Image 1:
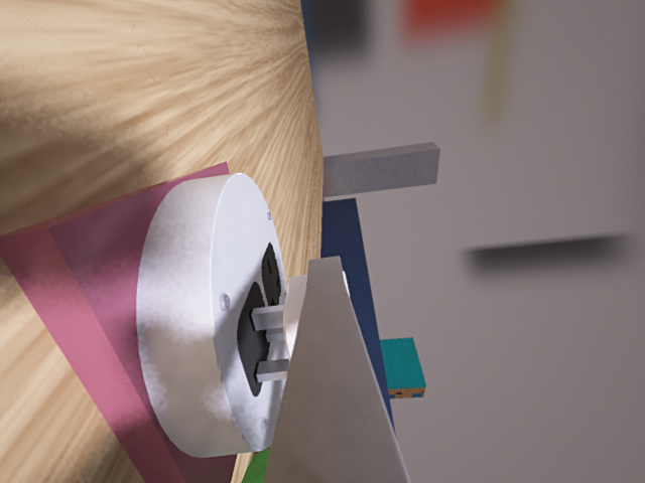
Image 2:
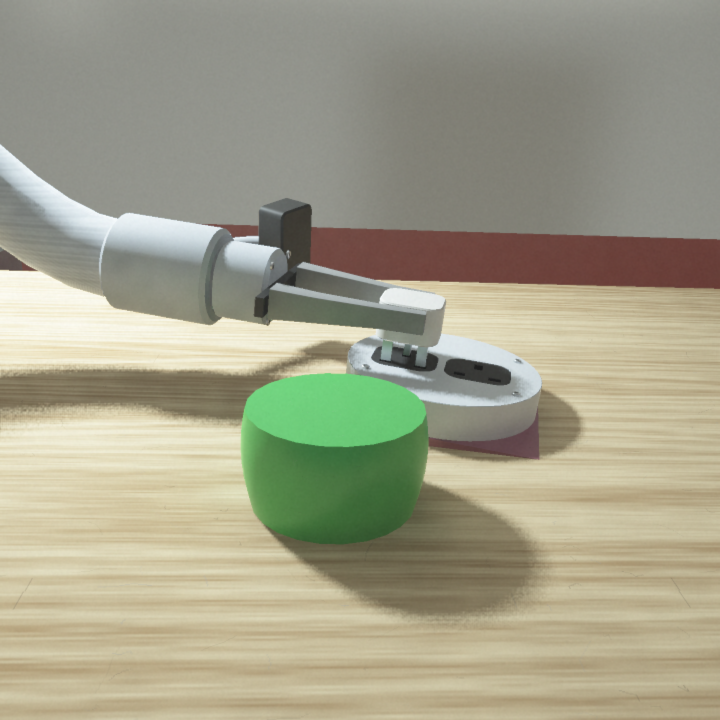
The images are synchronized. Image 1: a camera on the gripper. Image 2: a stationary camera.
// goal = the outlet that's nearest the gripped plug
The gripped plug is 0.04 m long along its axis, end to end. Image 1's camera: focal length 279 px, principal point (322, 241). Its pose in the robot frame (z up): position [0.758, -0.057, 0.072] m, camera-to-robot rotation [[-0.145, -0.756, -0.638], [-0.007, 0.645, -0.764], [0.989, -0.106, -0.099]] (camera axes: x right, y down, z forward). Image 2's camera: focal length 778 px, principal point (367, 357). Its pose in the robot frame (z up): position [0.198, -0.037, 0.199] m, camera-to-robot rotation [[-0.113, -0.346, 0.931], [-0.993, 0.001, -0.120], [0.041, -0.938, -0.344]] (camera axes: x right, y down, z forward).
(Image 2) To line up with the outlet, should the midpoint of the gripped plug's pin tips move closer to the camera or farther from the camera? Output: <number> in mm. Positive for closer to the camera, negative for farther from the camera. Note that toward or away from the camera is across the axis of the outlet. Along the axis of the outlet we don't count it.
0.0
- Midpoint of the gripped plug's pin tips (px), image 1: (257, 334)
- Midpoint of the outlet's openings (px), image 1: (256, 334)
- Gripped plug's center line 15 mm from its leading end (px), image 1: (293, 329)
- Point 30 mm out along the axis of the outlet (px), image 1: (327, 325)
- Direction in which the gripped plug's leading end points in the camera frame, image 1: [-0.99, 0.14, 0.03]
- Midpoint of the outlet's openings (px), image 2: (405, 358)
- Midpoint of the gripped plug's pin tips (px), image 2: (405, 357)
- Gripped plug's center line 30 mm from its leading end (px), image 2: (411, 313)
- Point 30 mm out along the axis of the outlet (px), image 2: (411, 313)
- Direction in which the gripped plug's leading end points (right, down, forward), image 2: [-0.12, 0.93, 0.36]
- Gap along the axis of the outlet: 0.4 mm
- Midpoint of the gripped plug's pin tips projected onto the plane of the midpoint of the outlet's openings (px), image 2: (405, 358)
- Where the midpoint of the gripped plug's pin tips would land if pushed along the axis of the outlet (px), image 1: (256, 334)
